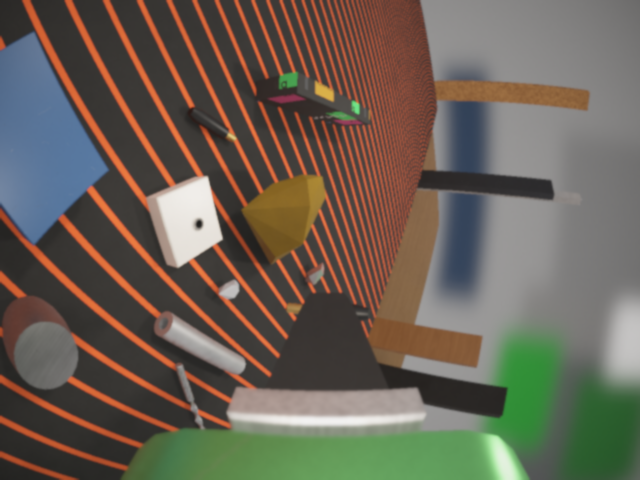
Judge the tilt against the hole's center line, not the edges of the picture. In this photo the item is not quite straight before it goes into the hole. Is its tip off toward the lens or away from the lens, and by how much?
Toward the lens, 9°
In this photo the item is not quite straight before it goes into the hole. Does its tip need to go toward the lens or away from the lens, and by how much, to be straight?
Away from the lens, 9°
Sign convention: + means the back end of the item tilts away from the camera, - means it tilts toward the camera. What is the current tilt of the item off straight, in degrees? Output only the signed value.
+9
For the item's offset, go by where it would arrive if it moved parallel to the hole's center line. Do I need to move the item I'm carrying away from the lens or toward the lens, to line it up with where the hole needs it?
I need to move it toward the lens.
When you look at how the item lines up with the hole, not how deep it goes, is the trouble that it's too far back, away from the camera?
Yes
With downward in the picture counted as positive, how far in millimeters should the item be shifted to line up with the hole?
-38.6 mm
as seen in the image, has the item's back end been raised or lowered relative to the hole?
it's been raised.
